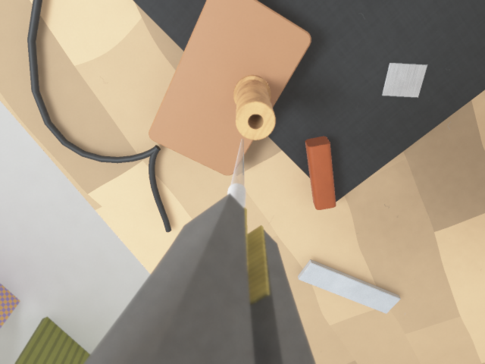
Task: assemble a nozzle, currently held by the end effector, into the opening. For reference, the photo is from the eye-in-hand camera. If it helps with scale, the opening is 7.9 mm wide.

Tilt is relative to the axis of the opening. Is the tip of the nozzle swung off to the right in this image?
Yes.
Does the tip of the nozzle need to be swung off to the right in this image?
No.
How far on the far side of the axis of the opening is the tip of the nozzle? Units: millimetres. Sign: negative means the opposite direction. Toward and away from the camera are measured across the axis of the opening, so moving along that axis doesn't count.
8.8
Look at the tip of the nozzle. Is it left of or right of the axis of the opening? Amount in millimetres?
7.3 mm left
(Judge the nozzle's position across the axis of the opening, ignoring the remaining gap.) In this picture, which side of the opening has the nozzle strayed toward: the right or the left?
It has strayed toward the left.
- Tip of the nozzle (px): (242,139)
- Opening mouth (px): (255,121)
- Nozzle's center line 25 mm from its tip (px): (240,159)
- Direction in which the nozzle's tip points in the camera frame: [0.04, -0.46, 0.89]
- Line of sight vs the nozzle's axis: 21°
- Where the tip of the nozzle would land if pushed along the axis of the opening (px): (242,139)
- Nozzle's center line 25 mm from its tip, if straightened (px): (242,159)
